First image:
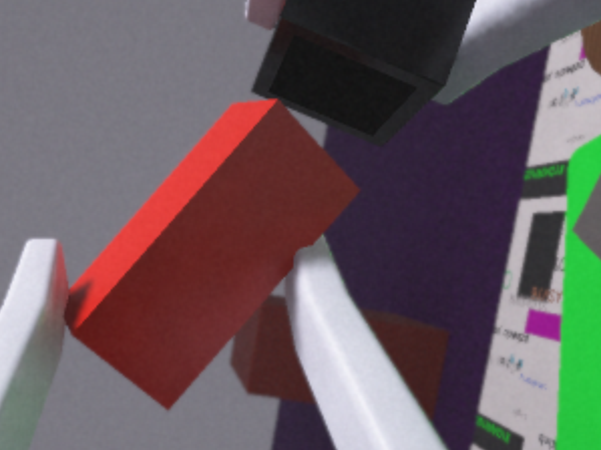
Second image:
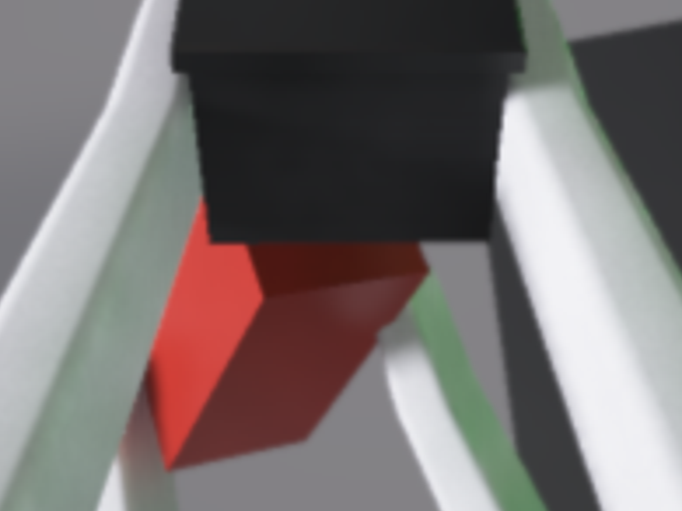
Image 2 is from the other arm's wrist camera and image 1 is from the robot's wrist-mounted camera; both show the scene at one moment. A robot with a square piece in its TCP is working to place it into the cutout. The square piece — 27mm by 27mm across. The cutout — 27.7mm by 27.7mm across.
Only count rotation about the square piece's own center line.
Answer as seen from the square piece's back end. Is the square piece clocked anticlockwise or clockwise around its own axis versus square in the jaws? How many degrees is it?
clockwise, 20.5°

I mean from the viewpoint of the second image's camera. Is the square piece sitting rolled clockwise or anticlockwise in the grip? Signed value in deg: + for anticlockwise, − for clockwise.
+20.5

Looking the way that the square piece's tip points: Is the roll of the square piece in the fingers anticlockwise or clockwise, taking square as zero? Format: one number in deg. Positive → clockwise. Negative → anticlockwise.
+20.5

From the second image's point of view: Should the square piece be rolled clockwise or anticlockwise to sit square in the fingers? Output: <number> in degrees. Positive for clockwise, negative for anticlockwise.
+20.5
